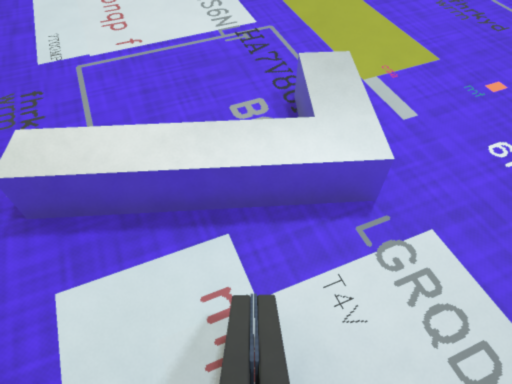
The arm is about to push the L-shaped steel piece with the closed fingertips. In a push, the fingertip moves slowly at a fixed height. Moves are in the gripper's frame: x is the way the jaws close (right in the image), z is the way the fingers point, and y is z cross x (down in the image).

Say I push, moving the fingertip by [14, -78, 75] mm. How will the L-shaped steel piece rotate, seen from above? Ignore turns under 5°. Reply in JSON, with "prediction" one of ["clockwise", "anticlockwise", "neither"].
{"prediction": "anticlockwise"}

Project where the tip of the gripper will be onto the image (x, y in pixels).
[281, 101]

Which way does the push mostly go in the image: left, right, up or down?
up

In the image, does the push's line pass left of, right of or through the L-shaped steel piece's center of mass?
Right of it
